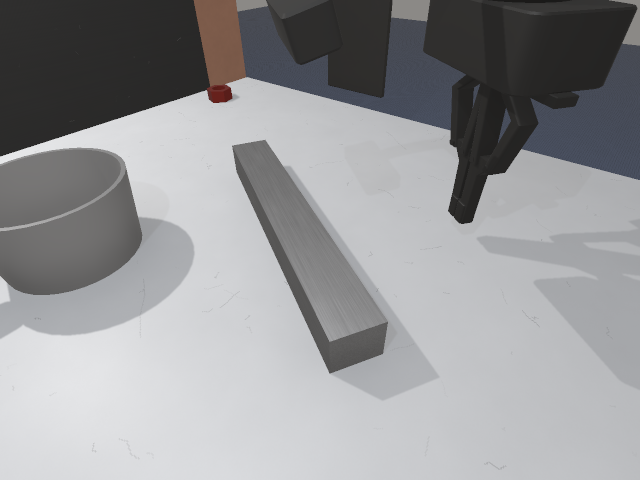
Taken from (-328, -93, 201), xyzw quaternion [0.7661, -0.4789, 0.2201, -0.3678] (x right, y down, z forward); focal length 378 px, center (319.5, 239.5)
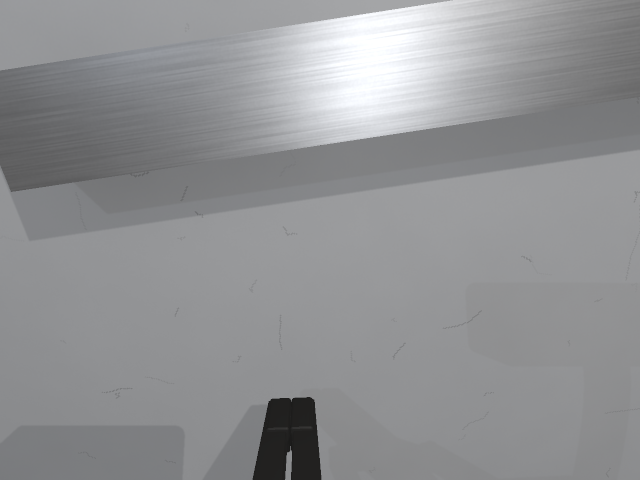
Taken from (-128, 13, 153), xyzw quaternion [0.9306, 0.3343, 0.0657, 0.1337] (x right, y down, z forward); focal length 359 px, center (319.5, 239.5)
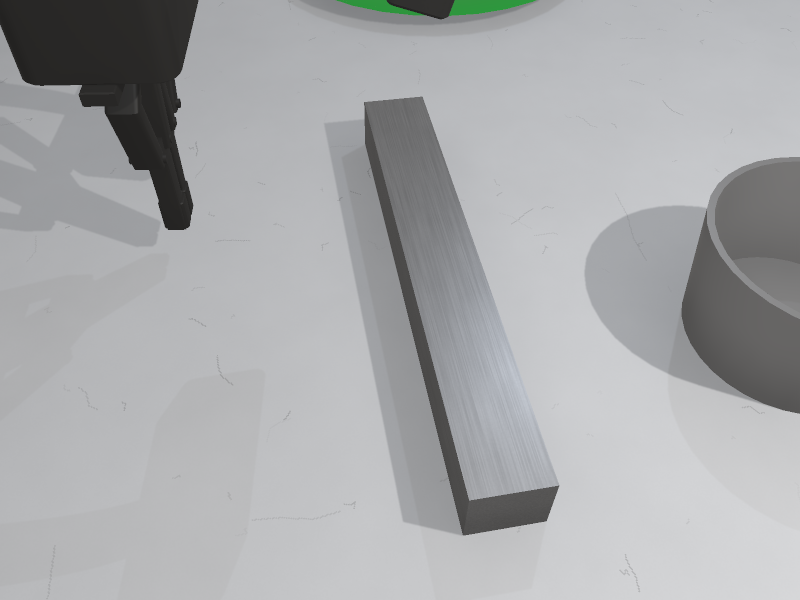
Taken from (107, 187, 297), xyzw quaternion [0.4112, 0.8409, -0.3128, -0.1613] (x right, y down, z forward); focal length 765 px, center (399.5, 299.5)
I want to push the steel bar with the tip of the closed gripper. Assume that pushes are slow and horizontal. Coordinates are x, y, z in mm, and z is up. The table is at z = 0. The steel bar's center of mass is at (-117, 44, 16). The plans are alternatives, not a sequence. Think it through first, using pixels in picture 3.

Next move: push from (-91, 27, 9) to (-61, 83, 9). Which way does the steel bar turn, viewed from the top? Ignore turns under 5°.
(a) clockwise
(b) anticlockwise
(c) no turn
Center of mass: (438, 273)
Path: (379, 296) to (436, 392)
Looking along the push, its line passes 31 mm right of the center of mass.
The fingertip meets that side 76° from head-on, so it slides along it, and the force ends up near the center of mass.
Answer: c

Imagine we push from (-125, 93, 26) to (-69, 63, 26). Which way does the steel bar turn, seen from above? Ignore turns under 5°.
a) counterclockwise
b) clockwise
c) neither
Center of mass: (438, 273)
Path: (534, 295) to (411, 336)
Looking along the push, its line passes 39 mm left of the center of mass.
Pushing on the left turns it clockwise.
Answer: b

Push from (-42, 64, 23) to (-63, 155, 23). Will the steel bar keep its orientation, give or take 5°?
Center of mass: (438, 273)
Path: (377, 380) to (586, 462)
Looking along the push, its line passes 77 mm right of the center of mass.
Pushing on the right turns it counterclockwise.
Answer: No

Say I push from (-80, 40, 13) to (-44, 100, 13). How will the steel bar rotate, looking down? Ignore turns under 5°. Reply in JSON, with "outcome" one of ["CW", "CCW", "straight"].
Center of mass: (438, 273)
Path: (386, 316) to (446, 433)
Looking along the push, its line passes 34 mm right of the center of mass.
The fingertip meets that side 78° from head-on, so it slides along it, and the force ends up near the center of mass.
Answer: {"outcome": "straight"}
